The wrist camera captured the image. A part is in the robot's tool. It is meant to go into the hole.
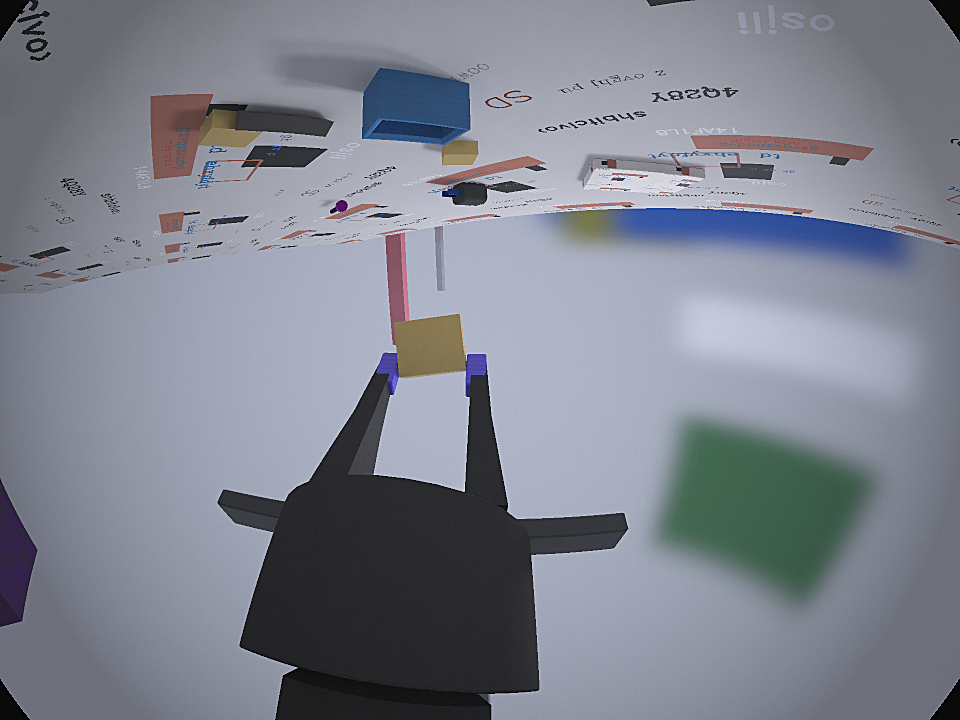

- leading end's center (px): (428, 320)
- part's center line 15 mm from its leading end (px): (432, 355)
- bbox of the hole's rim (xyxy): [371, 122, 459, 142]
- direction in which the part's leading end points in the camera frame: [-0.12, -0.99, 0.09]
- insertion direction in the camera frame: [-0.03, -0.96, -0.27]
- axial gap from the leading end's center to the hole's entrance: 84.5 mm
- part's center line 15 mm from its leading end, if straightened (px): (430, 354)
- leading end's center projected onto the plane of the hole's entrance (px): (421, 127)

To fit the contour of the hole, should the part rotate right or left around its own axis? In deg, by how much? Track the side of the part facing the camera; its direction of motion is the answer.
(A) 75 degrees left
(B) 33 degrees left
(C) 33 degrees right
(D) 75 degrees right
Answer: C

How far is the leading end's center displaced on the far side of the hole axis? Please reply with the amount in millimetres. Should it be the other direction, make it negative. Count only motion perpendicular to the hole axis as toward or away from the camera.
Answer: -6.8

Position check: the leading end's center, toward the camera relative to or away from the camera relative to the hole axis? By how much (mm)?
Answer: 6.8 mm toward

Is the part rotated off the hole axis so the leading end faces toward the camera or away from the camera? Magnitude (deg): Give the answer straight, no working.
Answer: 21 degrees away

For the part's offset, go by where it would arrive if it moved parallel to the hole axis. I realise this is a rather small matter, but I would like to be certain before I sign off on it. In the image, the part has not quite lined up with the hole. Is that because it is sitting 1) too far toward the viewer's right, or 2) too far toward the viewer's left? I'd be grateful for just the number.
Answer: 1

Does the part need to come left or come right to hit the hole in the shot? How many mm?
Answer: Left, 2.7 mm
